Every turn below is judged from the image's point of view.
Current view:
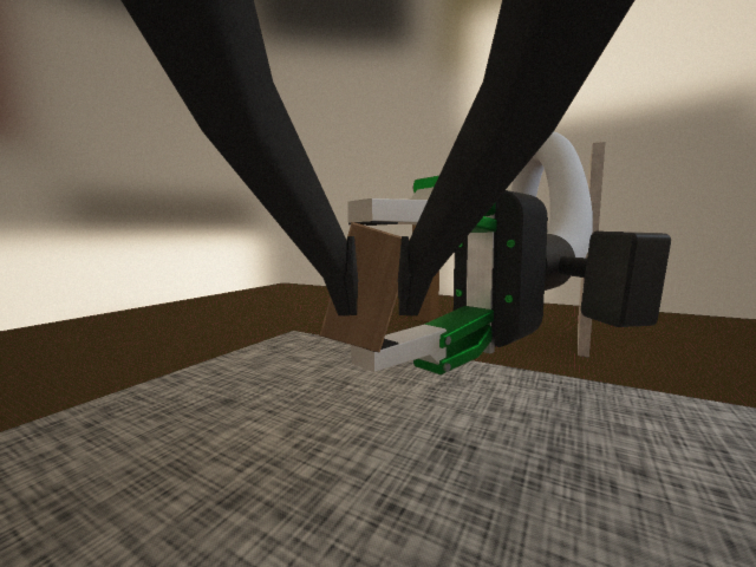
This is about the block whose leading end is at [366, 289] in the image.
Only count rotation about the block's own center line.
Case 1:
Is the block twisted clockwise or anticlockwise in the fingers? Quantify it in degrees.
17 degrees clockwise
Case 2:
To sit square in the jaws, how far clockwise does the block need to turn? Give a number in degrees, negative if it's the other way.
-17
